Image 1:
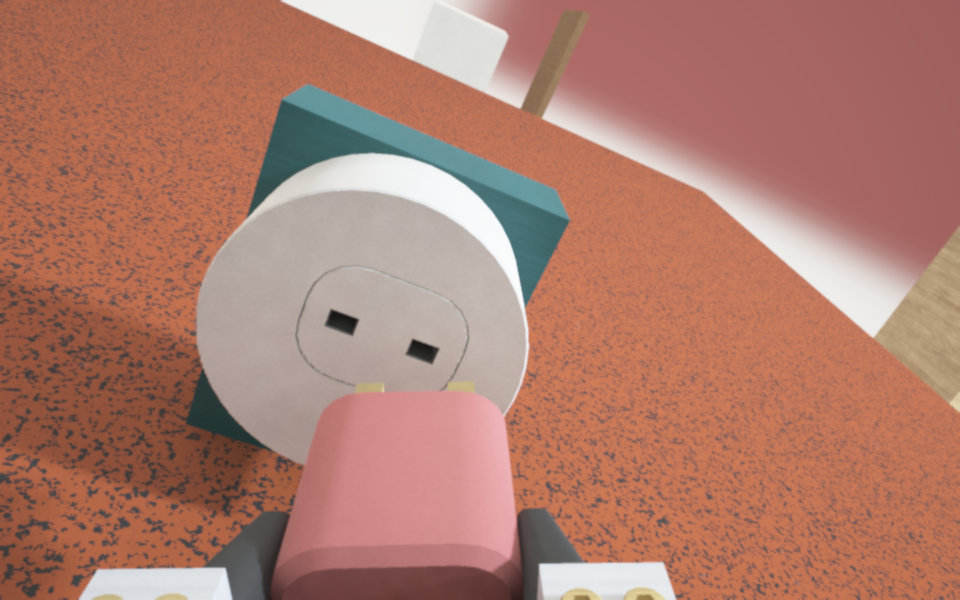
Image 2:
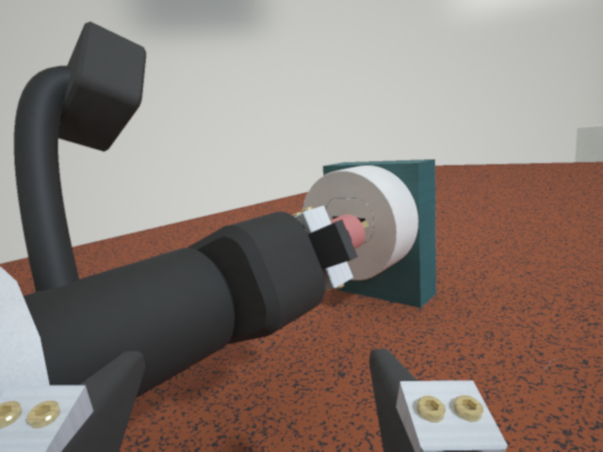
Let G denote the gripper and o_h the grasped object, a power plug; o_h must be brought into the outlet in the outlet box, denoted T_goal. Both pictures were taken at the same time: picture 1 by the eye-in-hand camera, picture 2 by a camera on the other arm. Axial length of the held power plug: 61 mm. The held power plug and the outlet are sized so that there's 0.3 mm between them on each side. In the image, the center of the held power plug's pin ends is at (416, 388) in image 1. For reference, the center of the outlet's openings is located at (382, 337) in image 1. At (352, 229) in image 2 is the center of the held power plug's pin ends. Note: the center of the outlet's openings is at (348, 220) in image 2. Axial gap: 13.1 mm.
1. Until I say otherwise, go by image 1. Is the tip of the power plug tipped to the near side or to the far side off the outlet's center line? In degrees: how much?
2.2° to the near side

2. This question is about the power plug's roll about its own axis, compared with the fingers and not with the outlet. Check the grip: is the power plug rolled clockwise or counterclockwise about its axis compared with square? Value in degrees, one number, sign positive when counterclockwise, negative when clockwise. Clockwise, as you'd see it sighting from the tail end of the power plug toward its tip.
0.0

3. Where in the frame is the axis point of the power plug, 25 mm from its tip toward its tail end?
(410, 456)

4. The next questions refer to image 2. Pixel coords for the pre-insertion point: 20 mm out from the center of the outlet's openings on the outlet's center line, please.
(333, 226)

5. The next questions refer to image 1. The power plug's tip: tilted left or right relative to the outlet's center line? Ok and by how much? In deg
1.4° left

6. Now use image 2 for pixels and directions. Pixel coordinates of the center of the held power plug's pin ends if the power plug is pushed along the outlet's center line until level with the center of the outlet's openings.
(361, 225)

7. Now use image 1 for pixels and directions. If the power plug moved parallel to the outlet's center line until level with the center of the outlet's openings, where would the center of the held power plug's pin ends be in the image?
(419, 360)

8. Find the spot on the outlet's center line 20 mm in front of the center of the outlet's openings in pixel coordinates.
(372, 378)

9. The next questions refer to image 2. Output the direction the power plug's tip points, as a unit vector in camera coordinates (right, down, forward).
[0.60, -0.25, 0.76]

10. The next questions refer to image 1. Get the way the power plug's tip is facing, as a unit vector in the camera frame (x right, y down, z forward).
[-0.04, -0.46, 0.89]

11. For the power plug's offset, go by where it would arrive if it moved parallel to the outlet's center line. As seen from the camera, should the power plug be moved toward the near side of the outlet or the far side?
near

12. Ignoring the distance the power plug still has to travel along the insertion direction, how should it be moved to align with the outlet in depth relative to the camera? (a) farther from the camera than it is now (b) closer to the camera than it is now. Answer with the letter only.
b

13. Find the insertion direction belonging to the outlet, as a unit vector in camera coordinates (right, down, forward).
[-0.02, -0.43, 0.90]

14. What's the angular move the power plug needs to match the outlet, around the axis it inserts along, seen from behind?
23.0 degrees clockwise

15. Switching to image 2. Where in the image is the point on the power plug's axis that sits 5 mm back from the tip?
(348, 231)

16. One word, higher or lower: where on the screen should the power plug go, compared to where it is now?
higher

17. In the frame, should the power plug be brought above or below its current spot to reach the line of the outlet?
Above
